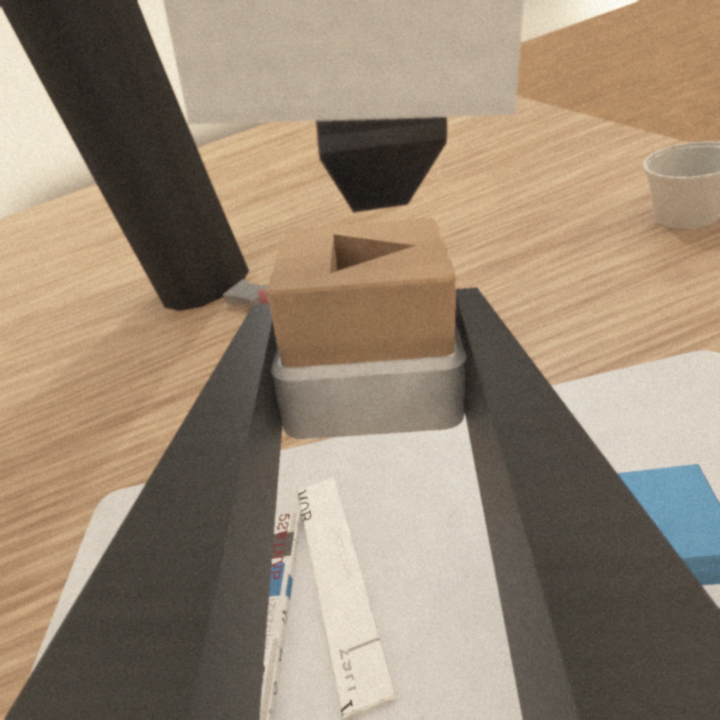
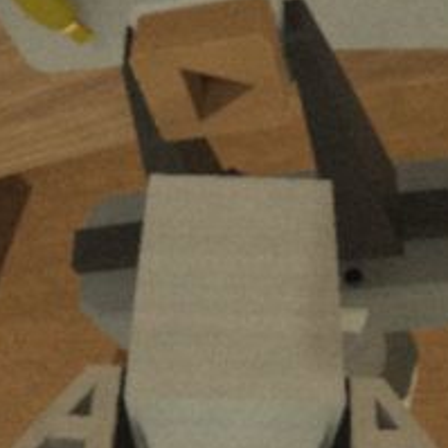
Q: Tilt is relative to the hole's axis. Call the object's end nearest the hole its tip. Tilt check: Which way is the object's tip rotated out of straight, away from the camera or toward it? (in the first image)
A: The tip is rotated 3° toward the camera.

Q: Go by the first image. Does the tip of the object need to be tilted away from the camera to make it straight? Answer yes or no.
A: yes

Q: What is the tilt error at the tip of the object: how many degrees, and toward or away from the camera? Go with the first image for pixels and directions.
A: 3° toward the camera

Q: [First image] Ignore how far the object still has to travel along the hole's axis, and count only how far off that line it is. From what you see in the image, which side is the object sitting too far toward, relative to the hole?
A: The right

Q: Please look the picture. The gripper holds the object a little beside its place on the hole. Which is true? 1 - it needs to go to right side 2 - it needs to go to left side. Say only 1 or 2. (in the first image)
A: 2

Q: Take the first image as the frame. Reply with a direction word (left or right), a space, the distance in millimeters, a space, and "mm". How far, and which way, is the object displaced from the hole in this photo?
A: right 2 mm

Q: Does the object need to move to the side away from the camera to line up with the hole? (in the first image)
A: Yes

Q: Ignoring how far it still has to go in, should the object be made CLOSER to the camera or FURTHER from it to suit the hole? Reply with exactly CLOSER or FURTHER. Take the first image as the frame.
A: FURTHER

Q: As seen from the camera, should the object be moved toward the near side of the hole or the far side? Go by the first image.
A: far
